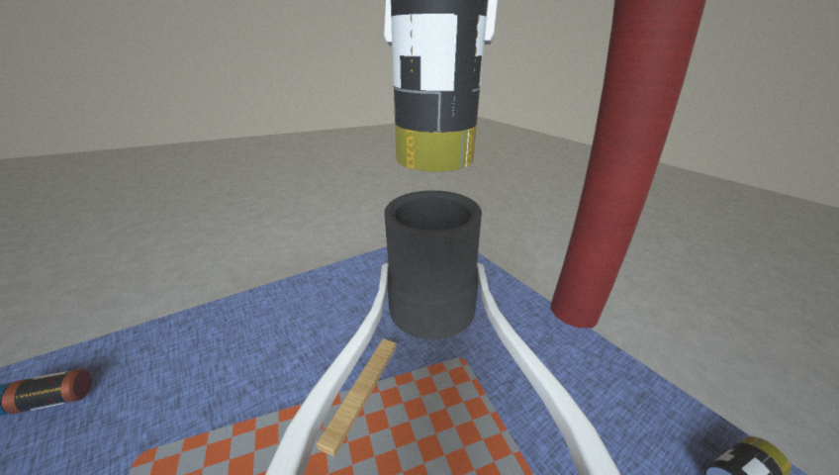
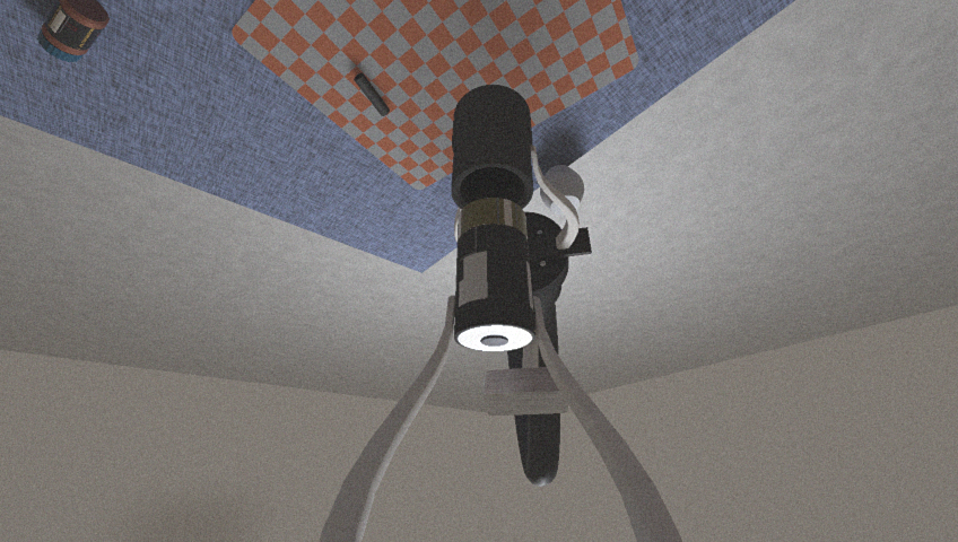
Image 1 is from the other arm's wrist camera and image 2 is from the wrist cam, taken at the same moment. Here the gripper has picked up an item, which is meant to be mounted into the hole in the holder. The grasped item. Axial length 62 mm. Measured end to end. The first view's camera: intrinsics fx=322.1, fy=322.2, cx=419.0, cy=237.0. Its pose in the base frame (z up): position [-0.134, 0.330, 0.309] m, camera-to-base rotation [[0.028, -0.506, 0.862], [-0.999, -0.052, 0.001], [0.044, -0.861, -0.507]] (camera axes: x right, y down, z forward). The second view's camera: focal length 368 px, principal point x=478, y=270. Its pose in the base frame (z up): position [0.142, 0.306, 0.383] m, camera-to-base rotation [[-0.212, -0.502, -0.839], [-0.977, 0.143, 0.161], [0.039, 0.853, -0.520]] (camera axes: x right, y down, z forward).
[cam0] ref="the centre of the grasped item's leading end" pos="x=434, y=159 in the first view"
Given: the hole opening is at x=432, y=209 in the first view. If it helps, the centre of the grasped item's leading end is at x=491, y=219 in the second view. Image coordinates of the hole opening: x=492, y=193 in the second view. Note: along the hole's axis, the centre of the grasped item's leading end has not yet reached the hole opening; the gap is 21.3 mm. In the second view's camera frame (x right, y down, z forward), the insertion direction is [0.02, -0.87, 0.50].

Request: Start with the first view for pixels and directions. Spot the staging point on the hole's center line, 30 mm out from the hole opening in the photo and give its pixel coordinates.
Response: x=433, y=141
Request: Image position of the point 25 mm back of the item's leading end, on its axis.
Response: x=436, y=95
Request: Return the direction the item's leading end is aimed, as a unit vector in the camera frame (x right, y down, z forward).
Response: [0.00, 0.85, 0.52]
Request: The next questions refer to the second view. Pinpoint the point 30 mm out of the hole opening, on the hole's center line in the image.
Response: x=492, y=240
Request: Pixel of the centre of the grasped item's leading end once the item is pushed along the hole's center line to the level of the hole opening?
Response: x=491, y=186
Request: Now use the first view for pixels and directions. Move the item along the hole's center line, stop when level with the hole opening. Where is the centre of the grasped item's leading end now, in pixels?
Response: x=434, y=204
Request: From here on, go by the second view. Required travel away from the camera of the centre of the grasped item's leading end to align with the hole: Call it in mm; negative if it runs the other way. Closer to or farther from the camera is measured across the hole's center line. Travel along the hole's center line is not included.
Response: +5.2
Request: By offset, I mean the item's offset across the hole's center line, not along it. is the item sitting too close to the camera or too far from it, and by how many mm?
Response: too close to the camera, 5.2 mm
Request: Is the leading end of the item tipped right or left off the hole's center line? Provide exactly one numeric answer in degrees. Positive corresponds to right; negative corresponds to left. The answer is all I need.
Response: -1
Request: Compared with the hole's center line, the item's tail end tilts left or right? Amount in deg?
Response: 1° right
